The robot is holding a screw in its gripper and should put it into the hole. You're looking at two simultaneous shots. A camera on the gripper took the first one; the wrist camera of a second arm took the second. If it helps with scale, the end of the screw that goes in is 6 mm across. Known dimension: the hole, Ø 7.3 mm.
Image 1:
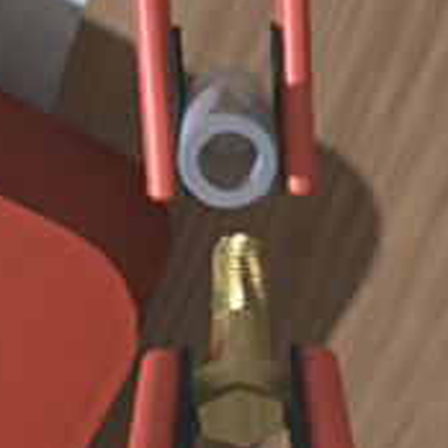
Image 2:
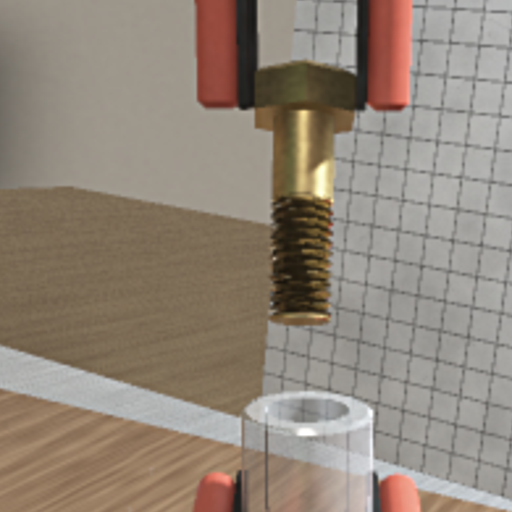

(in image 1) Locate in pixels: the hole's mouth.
(229, 161)
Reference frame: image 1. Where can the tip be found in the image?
(239, 252)
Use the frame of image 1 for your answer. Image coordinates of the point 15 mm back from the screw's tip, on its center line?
(240, 354)
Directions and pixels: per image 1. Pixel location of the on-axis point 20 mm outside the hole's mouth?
(228, 227)
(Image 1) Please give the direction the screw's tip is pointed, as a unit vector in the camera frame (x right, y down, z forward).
[-0.04, -0.72, 0.69]
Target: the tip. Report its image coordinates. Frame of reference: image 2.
(299, 321)
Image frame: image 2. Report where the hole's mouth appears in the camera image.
(307, 409)
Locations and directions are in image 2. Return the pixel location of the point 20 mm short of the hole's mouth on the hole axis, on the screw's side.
(308, 174)
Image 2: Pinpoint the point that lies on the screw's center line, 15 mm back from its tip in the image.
(303, 163)
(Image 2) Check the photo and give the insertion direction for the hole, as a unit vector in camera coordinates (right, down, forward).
[-0.01, 0.96, 0.29]
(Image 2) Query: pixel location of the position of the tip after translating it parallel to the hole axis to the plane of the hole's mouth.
(299, 381)
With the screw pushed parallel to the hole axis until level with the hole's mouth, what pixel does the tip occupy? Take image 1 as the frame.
(239, 232)
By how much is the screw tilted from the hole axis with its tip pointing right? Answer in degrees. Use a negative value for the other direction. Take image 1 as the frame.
0
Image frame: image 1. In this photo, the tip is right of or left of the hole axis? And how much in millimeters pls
1.1 mm right
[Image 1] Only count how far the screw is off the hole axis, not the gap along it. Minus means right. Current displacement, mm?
-1.1 mm
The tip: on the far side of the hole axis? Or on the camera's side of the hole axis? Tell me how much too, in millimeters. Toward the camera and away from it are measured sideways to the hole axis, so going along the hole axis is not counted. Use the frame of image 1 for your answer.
8.8 mm to the far side
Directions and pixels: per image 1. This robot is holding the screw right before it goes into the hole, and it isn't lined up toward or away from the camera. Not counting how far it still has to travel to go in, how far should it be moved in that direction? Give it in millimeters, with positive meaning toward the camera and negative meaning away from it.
+8.8 mm
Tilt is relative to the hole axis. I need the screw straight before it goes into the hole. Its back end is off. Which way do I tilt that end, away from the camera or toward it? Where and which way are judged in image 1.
Toward the camera.
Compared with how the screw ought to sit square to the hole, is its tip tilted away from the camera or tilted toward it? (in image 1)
Toward it
